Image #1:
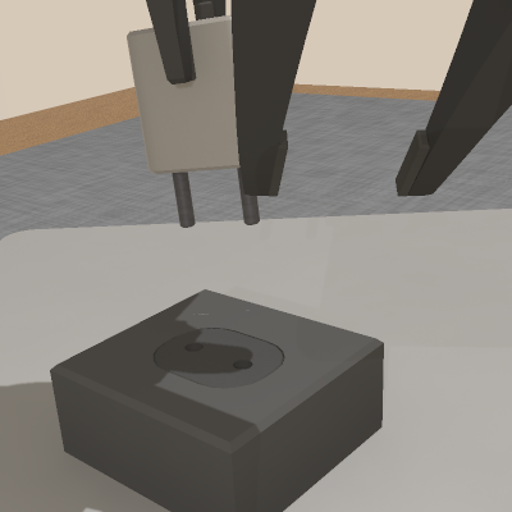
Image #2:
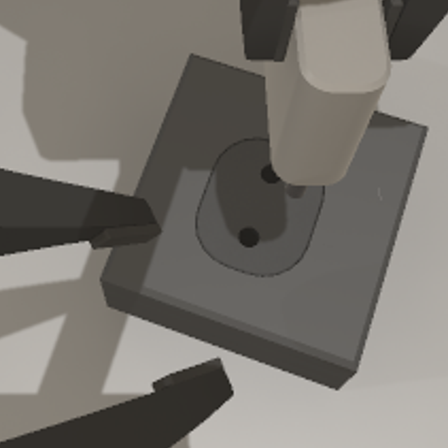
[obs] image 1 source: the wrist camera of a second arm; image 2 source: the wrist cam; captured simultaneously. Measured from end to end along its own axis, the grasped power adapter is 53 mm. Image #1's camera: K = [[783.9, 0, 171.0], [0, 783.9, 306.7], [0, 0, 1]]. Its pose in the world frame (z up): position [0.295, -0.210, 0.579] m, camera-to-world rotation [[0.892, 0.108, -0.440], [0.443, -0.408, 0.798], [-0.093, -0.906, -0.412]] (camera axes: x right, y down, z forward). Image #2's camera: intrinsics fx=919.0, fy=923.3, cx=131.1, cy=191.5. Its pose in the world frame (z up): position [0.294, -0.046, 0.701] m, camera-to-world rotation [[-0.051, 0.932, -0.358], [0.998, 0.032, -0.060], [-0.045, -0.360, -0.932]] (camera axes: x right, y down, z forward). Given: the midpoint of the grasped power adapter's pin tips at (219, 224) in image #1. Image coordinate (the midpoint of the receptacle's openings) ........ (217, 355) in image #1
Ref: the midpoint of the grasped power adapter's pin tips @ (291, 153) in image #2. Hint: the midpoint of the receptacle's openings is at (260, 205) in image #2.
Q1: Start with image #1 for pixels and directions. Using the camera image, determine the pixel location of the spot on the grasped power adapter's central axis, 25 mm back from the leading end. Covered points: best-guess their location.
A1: (206, 133)

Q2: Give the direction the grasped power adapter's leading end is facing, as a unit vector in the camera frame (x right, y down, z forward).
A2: [0.15, 0.93, 0.34]

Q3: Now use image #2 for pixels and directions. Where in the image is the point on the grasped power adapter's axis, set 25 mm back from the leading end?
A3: (311, 93)

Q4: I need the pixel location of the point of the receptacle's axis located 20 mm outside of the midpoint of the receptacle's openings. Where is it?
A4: (267, 176)

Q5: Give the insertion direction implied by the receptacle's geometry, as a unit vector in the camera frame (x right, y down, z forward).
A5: [0.05, 0.36, 0.93]

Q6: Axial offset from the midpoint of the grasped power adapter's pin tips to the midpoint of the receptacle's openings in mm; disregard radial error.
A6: 39 mm

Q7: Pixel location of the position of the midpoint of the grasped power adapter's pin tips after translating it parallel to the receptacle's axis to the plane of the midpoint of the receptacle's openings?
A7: (274, 212)

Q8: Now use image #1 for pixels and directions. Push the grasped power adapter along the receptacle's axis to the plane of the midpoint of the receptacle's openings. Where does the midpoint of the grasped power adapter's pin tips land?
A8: (228, 350)

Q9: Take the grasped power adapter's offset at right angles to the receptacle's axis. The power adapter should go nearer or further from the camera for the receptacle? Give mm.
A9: Nearer, 3 mm.

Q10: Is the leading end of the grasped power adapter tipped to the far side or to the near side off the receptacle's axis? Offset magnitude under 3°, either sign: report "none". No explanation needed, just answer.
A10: Near side

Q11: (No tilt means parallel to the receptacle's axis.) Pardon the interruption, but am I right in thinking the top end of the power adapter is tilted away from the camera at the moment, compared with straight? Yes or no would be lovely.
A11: Yes

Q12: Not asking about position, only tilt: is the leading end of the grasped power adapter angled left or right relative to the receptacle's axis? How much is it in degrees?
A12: 4° right

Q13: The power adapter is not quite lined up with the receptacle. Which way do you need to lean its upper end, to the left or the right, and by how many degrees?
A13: To the right, 4°

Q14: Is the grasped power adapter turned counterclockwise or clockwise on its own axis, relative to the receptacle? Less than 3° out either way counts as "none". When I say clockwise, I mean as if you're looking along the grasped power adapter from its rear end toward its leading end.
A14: Counterclockwise

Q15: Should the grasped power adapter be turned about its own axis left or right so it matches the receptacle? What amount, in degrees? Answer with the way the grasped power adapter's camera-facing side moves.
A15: 21° left

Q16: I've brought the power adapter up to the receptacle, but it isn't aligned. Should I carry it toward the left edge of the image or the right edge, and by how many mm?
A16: The left edge, 3 mm

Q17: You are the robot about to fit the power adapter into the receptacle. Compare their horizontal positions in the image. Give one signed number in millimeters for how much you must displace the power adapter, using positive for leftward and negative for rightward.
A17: +3 mm

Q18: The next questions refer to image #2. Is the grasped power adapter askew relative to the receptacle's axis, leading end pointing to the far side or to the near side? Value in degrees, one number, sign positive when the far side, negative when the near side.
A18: -6

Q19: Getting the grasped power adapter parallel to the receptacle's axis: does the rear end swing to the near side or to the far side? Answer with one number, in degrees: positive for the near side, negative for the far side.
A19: 6
